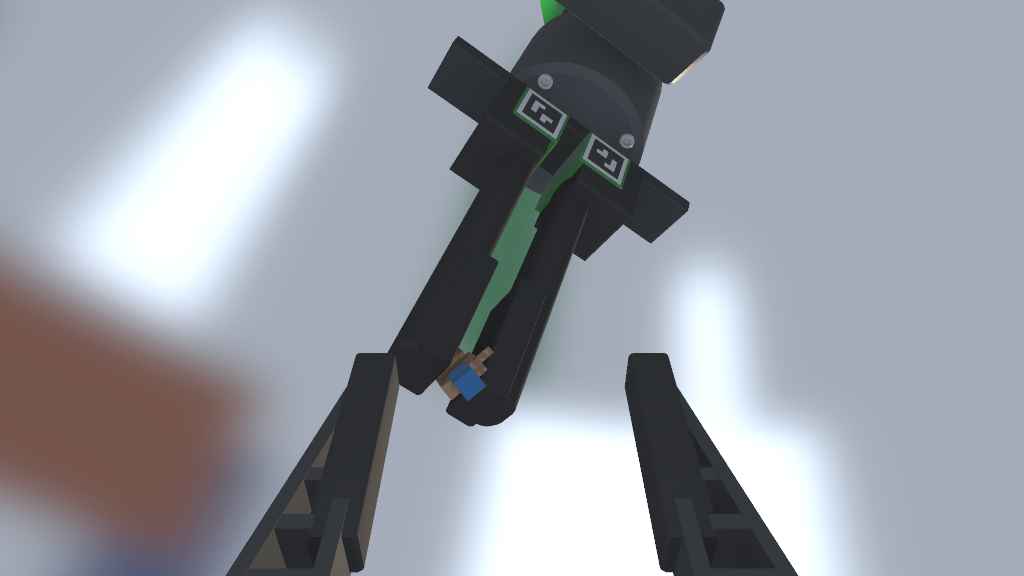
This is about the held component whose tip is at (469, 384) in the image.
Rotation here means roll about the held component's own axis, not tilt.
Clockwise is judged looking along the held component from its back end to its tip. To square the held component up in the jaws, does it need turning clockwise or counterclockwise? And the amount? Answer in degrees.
clockwise, 18°
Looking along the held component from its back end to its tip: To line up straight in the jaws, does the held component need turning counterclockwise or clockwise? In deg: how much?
clockwise, 18°
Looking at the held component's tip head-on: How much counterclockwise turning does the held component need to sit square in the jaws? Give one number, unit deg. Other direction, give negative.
+18
